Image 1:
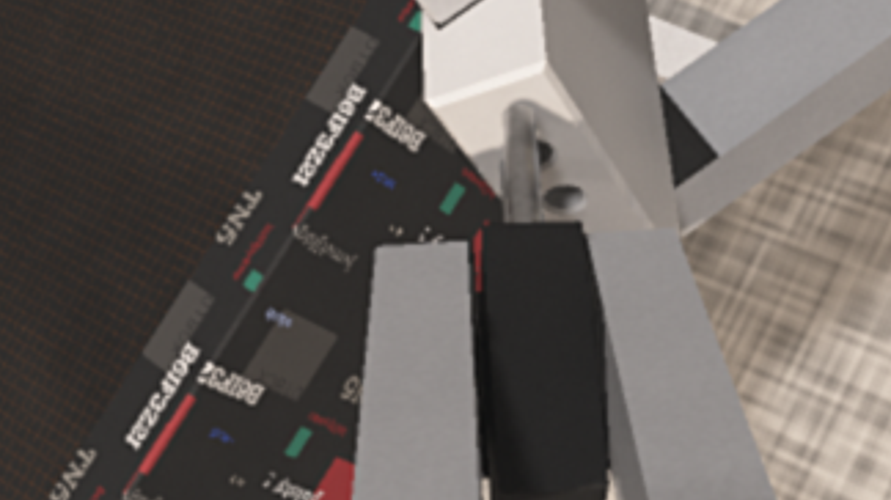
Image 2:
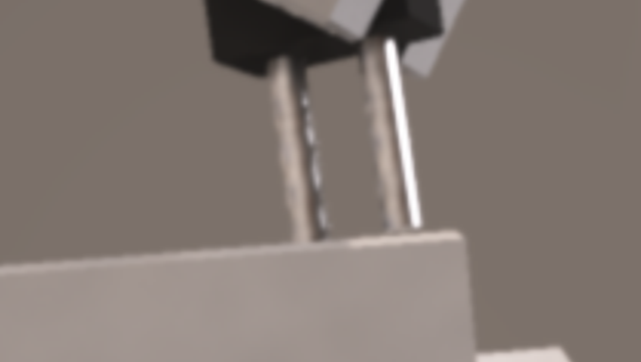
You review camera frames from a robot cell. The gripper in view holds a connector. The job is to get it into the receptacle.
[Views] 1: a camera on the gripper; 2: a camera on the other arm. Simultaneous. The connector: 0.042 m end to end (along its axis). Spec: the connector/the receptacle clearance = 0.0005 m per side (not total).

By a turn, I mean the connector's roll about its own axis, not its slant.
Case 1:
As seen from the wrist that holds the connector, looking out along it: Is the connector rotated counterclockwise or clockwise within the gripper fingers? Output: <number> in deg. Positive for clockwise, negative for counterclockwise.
+3
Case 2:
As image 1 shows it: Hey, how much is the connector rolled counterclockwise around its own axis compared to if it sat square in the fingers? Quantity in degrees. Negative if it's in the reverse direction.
-3
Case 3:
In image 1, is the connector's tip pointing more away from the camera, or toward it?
Away
